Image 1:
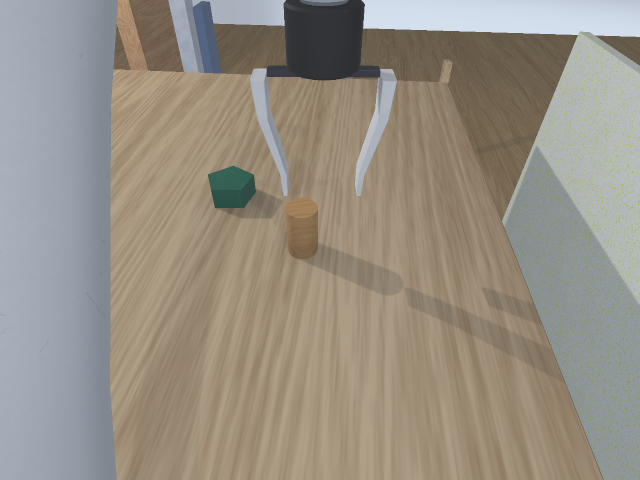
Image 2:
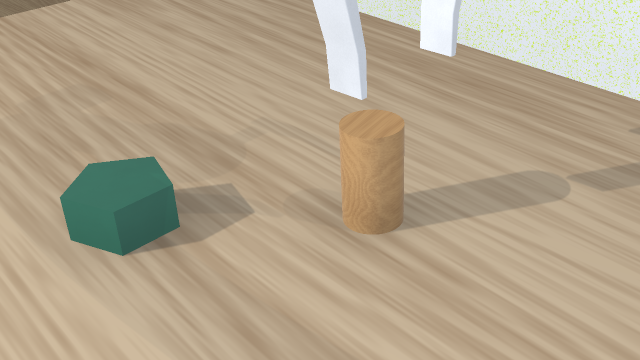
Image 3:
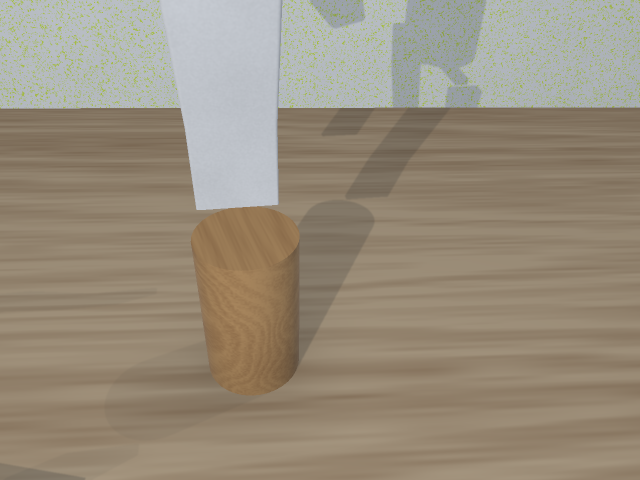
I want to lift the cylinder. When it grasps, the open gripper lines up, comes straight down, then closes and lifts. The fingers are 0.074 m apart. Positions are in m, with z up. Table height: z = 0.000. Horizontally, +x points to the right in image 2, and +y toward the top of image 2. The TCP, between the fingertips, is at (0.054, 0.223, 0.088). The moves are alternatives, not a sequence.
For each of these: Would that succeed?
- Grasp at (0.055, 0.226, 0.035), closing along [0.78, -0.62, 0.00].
No.
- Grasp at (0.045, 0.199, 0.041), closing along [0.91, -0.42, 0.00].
Yes.
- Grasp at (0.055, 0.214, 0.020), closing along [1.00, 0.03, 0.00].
Yes.
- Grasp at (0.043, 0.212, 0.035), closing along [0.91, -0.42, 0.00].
Yes.
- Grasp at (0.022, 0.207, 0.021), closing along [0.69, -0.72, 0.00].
Yes.
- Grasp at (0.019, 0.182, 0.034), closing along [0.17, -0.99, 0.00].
No.
